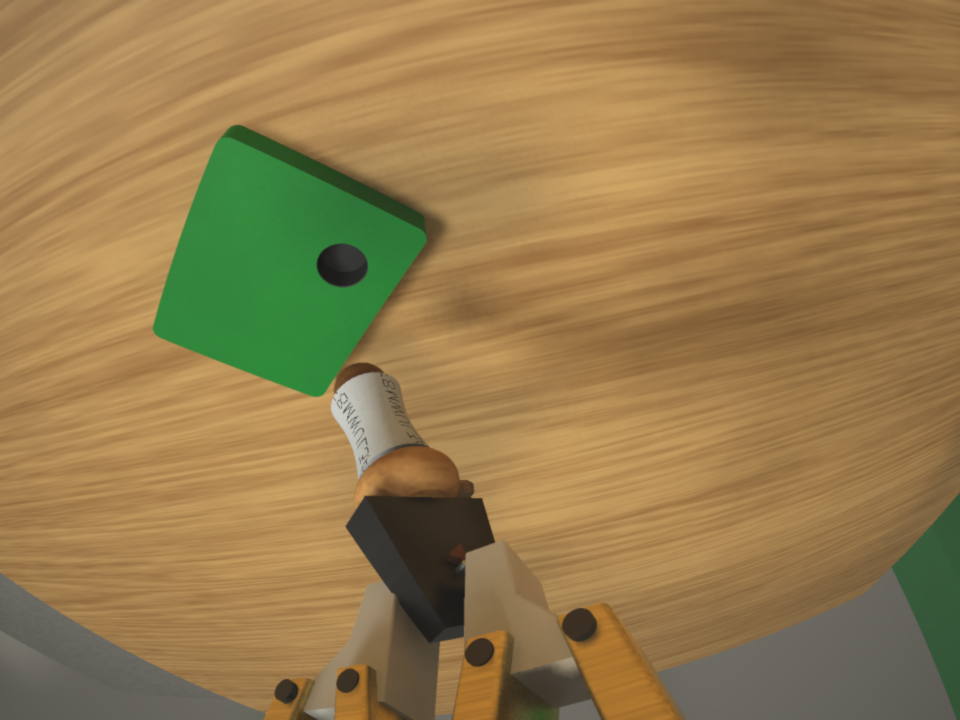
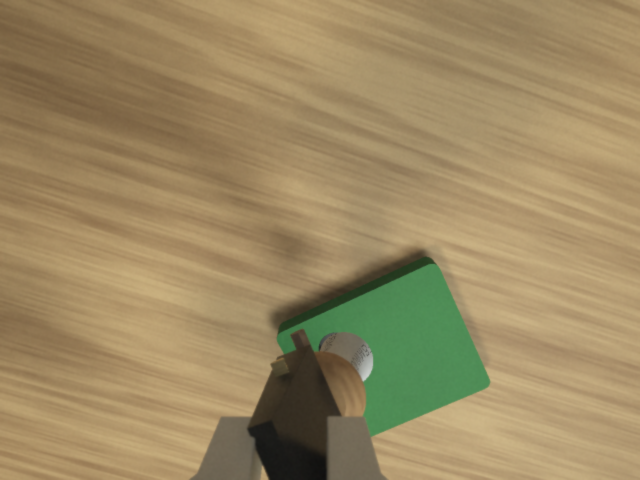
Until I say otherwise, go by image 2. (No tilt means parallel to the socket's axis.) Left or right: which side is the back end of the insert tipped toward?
Left
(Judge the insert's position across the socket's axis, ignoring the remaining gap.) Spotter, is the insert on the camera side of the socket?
Yes
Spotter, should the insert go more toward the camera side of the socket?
No
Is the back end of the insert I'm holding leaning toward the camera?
Yes.
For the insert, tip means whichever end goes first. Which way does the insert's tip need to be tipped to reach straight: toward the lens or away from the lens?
Toward the lens, by 11°.
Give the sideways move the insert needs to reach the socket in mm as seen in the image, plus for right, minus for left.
-5.5 mm
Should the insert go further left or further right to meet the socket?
left
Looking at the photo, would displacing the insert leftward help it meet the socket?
Yes
